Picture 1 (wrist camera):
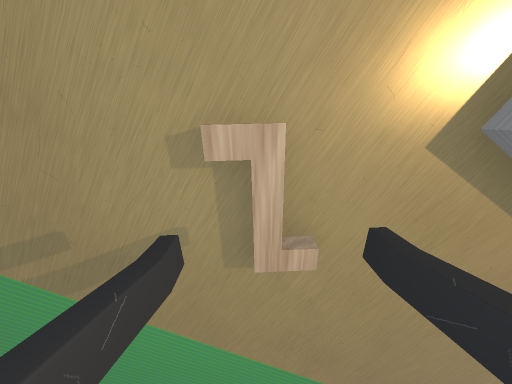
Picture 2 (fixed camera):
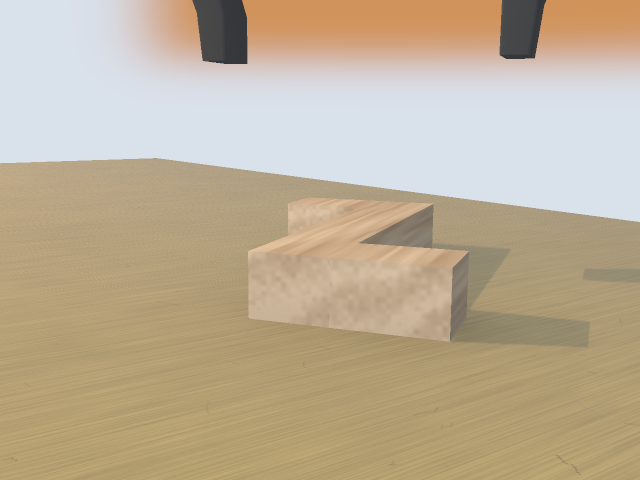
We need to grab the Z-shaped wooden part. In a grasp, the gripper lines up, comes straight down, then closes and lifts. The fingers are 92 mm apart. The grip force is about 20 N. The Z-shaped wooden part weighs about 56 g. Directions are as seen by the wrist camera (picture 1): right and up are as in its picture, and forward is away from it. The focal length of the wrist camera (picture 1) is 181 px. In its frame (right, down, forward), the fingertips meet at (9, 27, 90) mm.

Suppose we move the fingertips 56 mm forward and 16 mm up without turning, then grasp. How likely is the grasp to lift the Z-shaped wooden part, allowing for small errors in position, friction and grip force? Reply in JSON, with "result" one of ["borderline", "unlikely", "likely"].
{"result": "borderline"}
